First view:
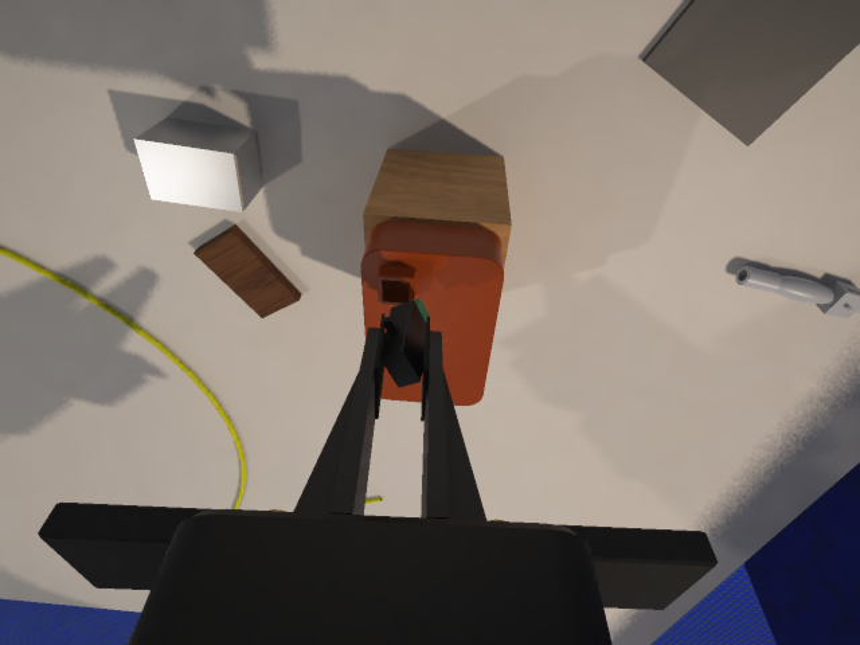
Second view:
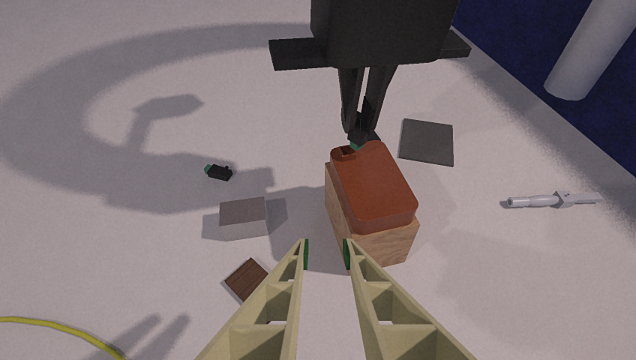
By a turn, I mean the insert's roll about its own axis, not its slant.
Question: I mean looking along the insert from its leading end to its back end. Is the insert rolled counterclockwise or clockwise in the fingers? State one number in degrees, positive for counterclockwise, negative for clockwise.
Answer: -29

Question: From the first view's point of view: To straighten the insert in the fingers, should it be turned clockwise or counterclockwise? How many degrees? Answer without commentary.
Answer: Clockwise, 29°

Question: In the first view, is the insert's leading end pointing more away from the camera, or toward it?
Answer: Away

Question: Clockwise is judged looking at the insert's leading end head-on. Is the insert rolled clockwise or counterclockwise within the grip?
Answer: Clockwise
